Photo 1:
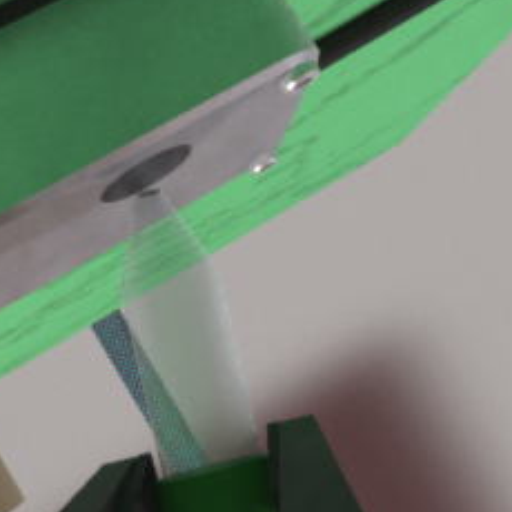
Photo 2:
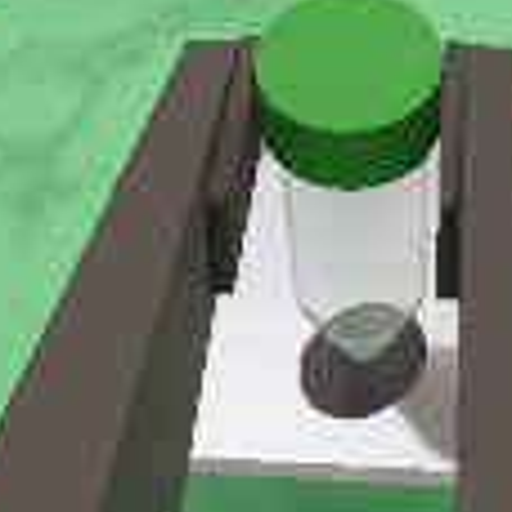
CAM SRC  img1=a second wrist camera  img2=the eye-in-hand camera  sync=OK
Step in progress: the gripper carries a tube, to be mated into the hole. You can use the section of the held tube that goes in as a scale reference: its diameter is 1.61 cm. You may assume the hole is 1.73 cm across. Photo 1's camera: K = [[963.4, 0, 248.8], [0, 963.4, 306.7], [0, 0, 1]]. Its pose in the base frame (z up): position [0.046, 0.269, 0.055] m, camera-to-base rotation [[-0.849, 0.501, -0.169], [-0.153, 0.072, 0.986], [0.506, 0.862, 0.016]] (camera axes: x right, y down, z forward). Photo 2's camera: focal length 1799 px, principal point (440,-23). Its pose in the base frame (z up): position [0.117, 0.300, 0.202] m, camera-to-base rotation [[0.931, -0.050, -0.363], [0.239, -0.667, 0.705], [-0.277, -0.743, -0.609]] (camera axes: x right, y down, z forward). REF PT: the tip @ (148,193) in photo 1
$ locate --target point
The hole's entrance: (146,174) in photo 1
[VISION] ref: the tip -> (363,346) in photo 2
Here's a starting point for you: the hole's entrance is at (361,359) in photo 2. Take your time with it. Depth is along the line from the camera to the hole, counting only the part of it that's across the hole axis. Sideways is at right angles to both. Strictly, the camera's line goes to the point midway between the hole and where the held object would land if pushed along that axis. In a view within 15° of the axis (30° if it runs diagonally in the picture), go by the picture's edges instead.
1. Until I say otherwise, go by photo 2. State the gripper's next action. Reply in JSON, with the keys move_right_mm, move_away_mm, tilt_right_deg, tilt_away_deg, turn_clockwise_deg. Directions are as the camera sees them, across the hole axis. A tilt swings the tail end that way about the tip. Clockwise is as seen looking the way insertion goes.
{"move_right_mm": -1.0, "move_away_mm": 0.8, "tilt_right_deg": -14, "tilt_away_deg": 10, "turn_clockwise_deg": 0}
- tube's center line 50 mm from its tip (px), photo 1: (220,494)
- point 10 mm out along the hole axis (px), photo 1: (177,226)
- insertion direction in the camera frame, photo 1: [-0.52, -0.85, 0.07]
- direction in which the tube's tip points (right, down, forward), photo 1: [-0.24, -0.97, 0.09]
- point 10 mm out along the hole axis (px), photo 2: (335,315)
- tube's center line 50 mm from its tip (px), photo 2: (350,91)
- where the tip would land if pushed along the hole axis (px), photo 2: (371,359)
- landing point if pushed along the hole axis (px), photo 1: (139,178)
